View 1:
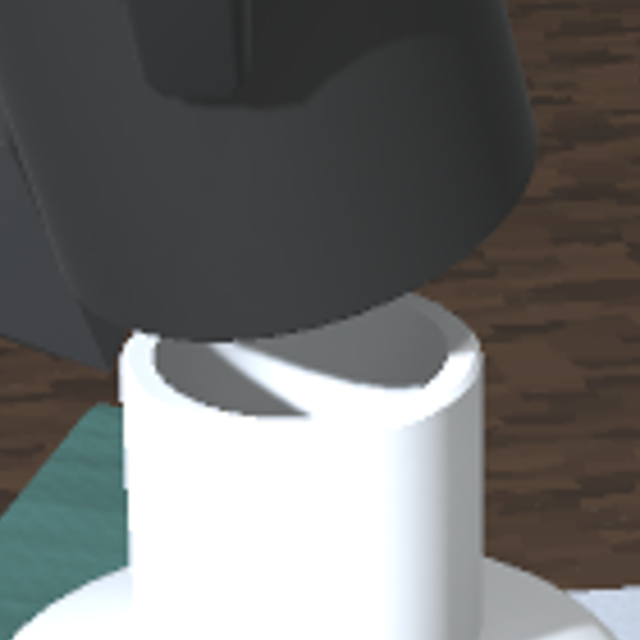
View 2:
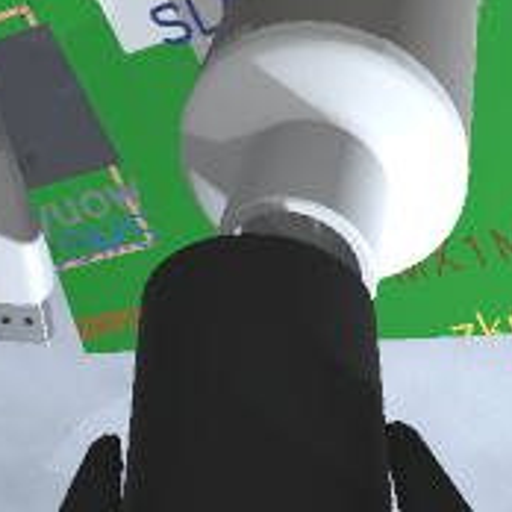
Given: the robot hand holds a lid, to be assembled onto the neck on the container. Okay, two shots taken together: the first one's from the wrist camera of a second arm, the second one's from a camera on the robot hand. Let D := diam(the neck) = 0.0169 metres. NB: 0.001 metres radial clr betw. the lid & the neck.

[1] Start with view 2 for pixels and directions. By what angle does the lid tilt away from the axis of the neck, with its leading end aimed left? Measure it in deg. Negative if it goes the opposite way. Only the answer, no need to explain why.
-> 12

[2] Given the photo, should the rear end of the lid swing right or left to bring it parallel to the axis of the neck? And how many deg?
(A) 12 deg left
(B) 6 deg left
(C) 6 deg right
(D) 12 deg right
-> A

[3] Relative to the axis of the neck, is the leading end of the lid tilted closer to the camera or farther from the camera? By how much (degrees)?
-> closer, 10 deg

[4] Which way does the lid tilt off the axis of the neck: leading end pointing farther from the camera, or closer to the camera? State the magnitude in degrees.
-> closer, 10 deg

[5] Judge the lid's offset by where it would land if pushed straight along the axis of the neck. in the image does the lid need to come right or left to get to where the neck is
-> right

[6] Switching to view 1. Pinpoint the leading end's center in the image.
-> [298, 198]

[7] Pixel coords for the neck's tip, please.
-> [300, 351]

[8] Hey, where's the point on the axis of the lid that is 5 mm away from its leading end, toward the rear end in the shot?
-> [270, 107]

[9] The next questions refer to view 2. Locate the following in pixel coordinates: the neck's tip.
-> [293, 268]

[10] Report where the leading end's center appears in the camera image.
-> [256, 311]

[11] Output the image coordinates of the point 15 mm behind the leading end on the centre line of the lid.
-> [256, 453]

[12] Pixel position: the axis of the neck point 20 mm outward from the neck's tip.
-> [258, 413]

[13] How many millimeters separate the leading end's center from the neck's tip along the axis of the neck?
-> 7 mm

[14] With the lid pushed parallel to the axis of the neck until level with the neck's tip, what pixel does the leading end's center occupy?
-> [268, 268]

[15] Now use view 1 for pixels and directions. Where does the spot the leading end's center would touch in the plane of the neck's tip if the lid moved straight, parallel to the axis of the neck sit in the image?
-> [301, 326]
